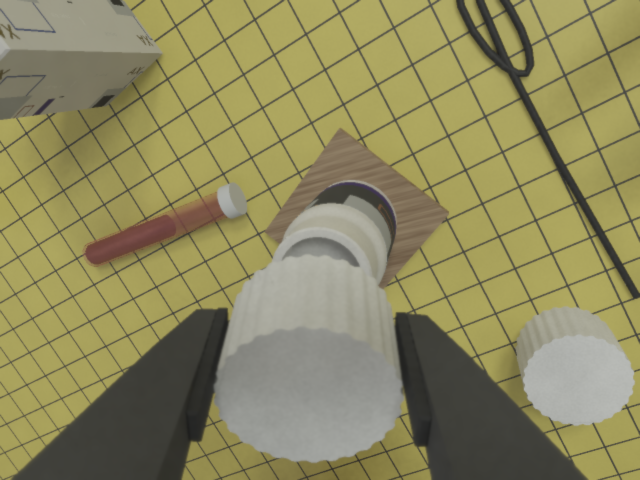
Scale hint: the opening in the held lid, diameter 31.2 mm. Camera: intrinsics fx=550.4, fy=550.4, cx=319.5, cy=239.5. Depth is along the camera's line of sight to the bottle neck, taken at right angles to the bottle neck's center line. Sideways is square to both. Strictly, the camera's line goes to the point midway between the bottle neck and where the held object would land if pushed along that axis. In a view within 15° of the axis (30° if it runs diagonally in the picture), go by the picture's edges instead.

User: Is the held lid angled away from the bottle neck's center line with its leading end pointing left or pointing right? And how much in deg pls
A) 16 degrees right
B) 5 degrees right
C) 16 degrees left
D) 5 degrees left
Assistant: C
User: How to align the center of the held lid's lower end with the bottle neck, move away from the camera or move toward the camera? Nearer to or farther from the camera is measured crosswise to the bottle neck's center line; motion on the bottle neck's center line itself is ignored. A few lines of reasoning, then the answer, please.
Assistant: Leading end at (312, 321), bottle neck at (320, 277)
Gap along the axis ≈ 35.4 mm
Pushed straight on, it lands at (341, 267)
Its miss has a component of 19.8 px toward the camera
Scale that way ≈ 3.19 px/mm
Offset = 19.8 / 3.19 = 6.2 mm
=> away
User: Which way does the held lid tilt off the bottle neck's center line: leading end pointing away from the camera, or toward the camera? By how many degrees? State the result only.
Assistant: 7 degrees toward
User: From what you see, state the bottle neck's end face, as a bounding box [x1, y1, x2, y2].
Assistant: [272, 229, 370, 323]
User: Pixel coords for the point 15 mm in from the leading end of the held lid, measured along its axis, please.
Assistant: (309, 369)
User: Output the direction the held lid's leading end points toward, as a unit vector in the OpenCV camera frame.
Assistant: [0.02, -0.51, 0.86]
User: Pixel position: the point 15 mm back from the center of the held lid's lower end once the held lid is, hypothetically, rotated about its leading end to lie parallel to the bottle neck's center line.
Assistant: (295, 354)
